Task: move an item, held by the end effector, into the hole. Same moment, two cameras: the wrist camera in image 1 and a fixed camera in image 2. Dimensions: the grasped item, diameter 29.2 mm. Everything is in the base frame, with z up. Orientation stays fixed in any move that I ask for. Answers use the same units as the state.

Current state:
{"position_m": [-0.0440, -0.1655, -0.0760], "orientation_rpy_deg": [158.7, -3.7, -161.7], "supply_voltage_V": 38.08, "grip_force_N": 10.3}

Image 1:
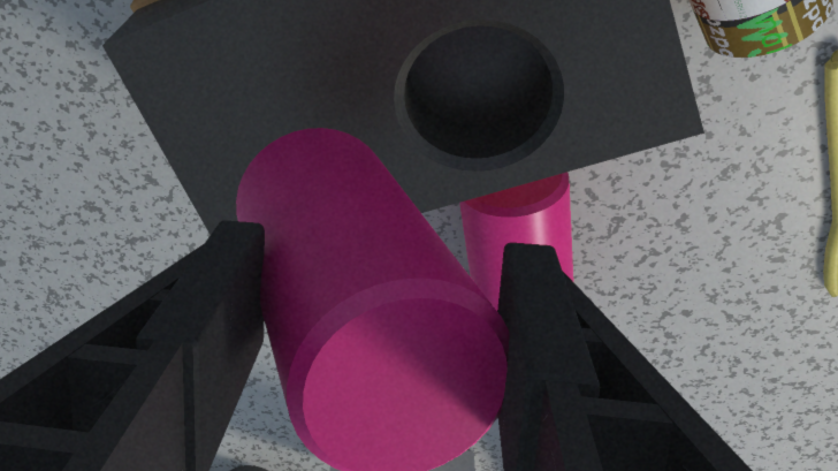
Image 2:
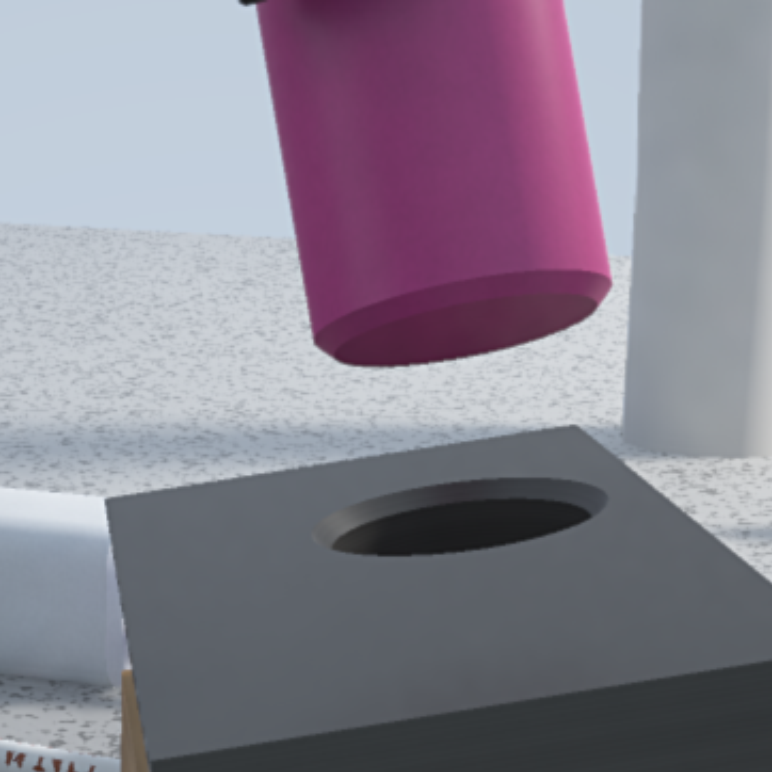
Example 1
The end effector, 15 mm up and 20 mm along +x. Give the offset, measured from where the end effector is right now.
[0.0200, 0.0000, 0.0150]
